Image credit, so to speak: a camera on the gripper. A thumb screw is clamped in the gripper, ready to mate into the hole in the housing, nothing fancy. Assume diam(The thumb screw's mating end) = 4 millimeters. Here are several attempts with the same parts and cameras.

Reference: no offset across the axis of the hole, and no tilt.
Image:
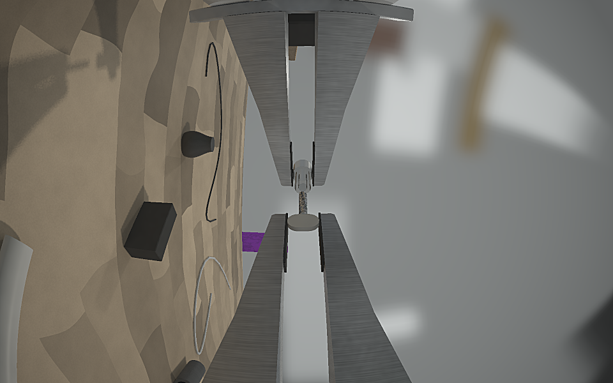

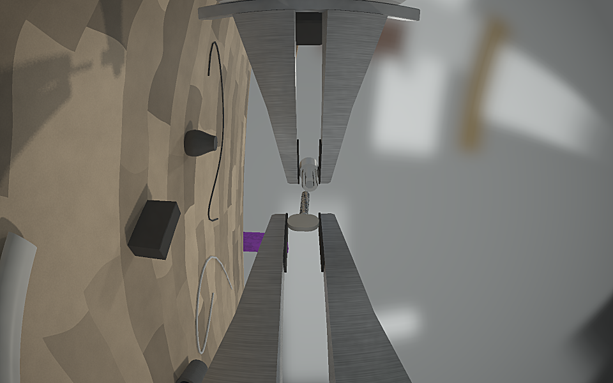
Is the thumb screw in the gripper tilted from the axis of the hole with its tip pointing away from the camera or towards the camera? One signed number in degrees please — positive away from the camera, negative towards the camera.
0
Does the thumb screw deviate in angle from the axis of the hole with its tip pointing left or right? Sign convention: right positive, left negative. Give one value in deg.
4

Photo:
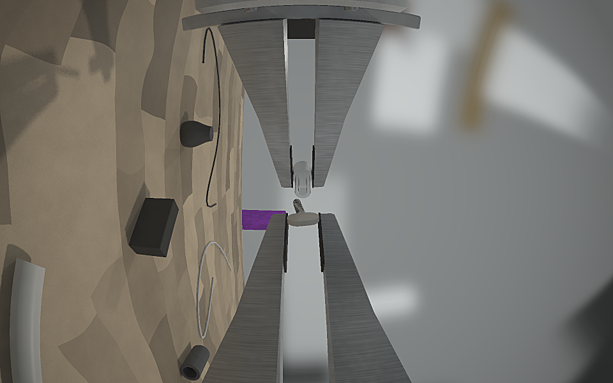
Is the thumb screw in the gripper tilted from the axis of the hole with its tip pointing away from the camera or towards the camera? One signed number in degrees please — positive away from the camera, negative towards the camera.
20
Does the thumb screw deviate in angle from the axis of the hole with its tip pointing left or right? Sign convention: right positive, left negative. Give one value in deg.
-7
